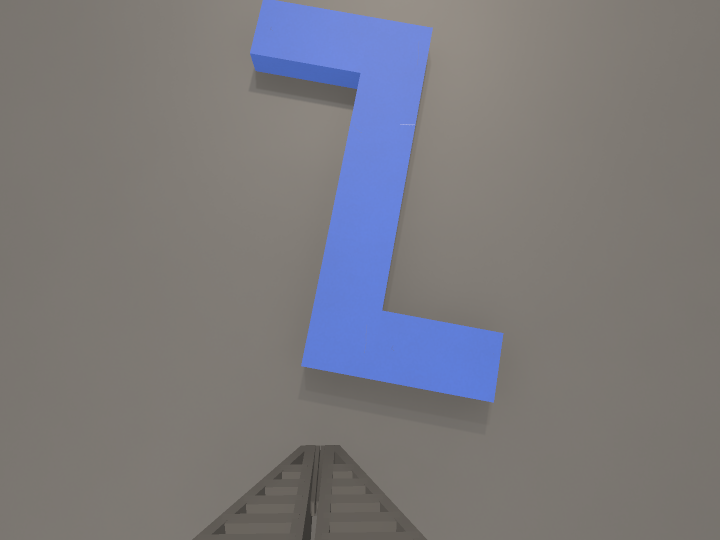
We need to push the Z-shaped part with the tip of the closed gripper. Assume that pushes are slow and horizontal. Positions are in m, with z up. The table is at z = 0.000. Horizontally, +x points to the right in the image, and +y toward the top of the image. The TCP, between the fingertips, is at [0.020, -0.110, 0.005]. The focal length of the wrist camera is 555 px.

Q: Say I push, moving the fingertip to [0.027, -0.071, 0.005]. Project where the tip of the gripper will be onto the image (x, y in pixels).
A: [345, 319]

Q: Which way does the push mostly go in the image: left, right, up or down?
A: up

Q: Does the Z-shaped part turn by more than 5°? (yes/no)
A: no
